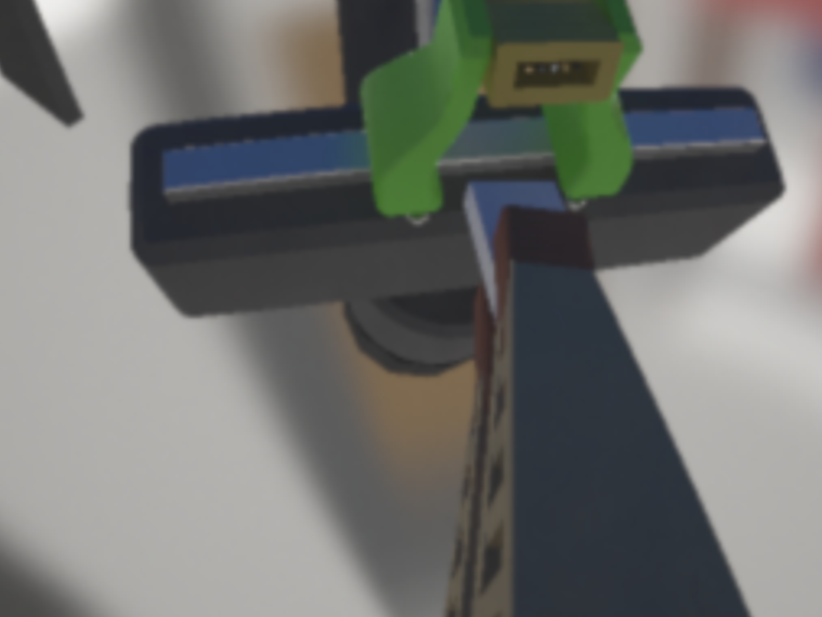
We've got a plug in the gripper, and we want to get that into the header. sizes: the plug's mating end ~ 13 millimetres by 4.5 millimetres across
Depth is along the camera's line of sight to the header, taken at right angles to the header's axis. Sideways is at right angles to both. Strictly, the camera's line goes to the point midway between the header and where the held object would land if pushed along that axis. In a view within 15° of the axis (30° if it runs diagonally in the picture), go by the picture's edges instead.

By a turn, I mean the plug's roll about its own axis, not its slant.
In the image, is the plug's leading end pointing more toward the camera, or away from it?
away
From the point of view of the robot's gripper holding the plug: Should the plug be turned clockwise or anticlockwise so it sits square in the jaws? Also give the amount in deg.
0 deg
